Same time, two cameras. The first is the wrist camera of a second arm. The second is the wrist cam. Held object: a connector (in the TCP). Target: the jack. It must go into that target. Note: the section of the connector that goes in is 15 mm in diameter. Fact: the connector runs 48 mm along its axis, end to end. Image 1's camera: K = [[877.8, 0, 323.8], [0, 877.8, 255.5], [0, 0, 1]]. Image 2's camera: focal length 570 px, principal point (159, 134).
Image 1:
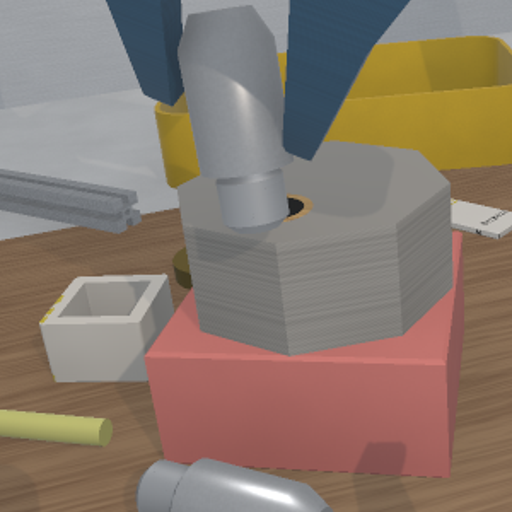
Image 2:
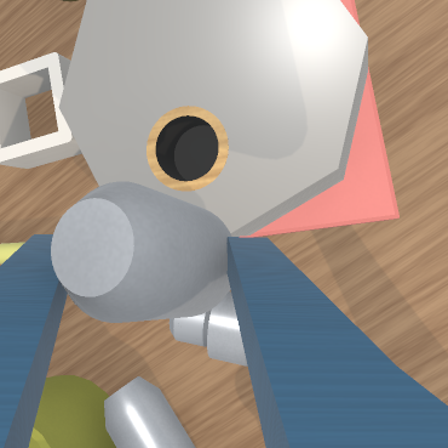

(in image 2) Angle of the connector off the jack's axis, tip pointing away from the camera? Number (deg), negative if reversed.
-6
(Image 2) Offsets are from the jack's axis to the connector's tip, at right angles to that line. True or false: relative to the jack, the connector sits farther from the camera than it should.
False
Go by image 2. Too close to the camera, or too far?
Too close.
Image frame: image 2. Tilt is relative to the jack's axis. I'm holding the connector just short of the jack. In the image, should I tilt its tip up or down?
Up
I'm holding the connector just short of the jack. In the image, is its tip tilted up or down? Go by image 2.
Down
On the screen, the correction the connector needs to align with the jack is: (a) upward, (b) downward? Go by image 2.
(a) upward
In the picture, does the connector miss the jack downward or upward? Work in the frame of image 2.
It misses downward in the picture.
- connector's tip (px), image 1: (257, 226)
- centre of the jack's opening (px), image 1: (274, 208)
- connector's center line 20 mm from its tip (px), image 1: (242, 139)
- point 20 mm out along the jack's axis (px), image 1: (265, 133)
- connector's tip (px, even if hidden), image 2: (210, 263)
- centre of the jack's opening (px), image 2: (186, 148)
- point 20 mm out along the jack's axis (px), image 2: (157, 135)
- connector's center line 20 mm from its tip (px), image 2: (171, 257)
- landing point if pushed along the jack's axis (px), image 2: (217, 261)
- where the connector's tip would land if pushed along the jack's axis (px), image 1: (261, 252)
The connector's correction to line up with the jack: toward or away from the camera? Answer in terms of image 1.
Away
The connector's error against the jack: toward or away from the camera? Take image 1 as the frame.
Toward
